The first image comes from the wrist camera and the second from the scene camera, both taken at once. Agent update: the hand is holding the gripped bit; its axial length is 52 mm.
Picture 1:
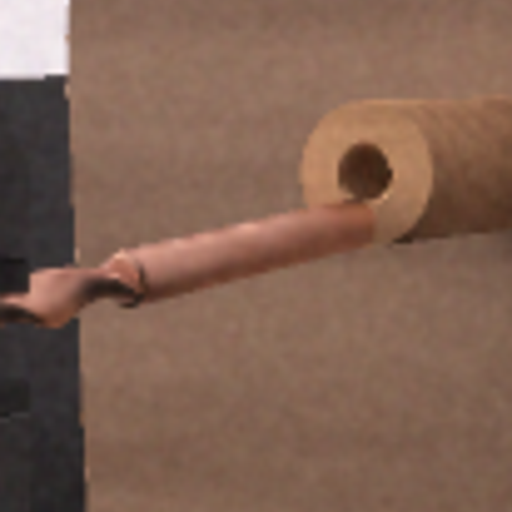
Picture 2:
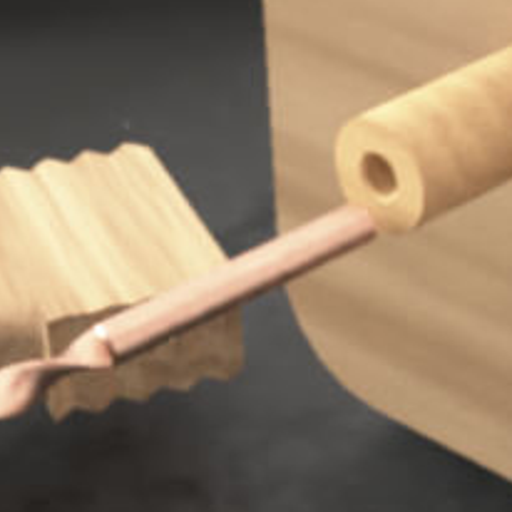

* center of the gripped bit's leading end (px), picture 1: (357, 222)
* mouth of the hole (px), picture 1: (365, 174)
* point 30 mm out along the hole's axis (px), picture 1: (110, 193)
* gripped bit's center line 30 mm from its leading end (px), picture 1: (42, 301)
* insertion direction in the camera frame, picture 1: [0.51, -0.09, 0.85]
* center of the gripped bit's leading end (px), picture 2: (366, 219)
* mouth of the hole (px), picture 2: (378, 176)
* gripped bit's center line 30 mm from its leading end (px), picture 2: (16, 389)
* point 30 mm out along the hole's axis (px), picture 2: (57, 332)
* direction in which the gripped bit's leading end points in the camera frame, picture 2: [0.76, -0.35, 0.54]
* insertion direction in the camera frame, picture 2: [0.67, -0.30, 0.68]
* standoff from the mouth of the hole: 1.4 mm
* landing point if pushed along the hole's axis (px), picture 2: (380, 212)
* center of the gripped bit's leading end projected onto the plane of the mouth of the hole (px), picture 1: (368, 221)
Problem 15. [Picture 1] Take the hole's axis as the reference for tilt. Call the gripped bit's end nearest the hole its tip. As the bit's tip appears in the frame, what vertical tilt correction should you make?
Tip tilted down
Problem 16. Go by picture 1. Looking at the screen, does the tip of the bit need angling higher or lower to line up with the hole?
Lower
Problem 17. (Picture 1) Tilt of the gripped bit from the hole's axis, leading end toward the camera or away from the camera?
toward
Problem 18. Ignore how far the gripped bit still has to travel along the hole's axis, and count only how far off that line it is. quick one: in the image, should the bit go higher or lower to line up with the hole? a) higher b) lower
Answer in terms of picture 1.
a
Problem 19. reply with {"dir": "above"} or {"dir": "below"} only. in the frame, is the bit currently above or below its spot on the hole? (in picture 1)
{"dir": "below"}
